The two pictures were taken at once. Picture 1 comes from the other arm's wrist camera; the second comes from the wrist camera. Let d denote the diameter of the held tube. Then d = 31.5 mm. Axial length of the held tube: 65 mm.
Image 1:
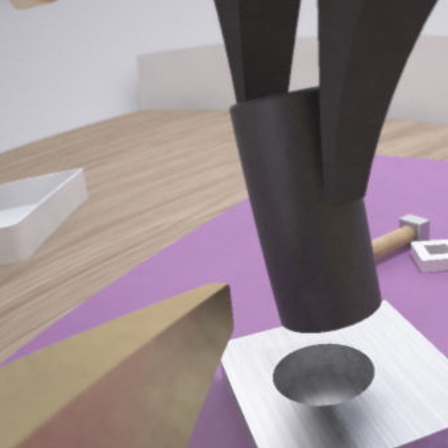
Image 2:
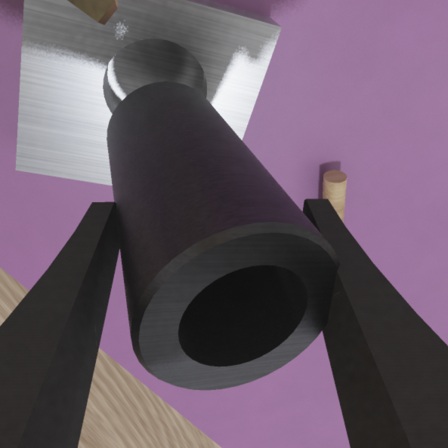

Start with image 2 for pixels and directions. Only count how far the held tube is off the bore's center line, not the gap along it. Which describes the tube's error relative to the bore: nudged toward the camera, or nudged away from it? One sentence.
It's nudged away from the camera.

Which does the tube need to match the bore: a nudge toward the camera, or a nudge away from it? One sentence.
It needs a nudge toward the camera.

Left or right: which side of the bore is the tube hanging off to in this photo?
right

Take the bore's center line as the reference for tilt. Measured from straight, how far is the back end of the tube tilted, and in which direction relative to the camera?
3.8°, toward the camera

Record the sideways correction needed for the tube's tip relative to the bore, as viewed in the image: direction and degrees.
Right, 9.5°

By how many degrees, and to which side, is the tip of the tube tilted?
9.5° to the left
